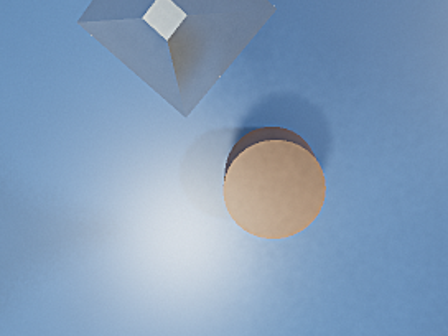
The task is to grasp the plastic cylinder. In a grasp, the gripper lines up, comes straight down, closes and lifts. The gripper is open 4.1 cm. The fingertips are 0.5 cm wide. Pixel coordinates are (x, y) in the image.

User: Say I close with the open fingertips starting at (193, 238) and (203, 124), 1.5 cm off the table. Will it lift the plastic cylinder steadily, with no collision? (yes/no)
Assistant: no
